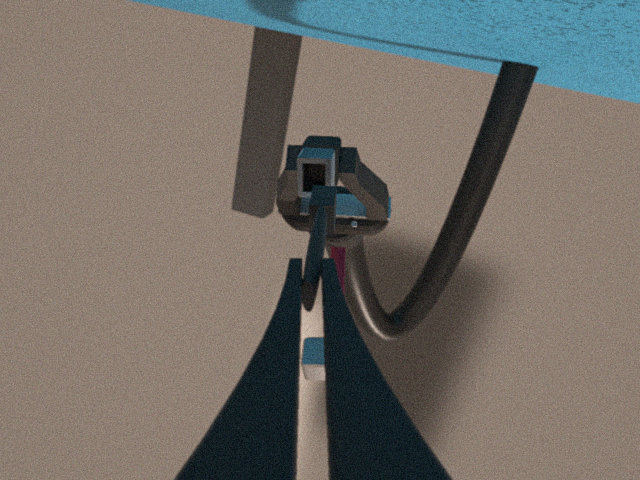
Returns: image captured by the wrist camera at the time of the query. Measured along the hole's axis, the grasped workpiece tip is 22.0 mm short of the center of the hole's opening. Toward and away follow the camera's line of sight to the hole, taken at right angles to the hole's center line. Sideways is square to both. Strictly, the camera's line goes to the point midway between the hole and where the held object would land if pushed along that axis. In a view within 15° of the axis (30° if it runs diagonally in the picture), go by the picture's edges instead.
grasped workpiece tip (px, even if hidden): (324, 199)
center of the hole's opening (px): (313, 178)
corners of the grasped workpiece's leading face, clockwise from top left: (313, 185), (336, 186), (335, 212), (314, 211)
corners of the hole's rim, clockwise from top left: (303, 163), (324, 164), (324, 192), (303, 191)
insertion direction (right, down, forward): [0.14, -0.46, 0.88]
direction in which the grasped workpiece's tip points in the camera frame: [0.09, -0.53, 0.84]
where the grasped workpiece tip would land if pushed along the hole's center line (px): (330, 183)
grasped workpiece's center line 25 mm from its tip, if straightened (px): (317, 221)

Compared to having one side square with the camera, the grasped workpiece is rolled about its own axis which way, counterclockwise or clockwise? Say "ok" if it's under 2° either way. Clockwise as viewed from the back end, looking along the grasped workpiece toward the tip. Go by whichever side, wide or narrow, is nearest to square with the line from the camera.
counterclockwise

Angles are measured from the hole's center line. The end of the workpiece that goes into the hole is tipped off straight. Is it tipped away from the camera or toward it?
toward

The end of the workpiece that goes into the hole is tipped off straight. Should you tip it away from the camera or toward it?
away

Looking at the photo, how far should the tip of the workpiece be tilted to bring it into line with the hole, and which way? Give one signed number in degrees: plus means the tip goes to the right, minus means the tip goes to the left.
4.3°

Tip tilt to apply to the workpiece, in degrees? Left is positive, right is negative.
-4.3°

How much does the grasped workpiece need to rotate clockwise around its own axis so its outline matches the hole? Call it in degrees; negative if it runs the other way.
-0.3
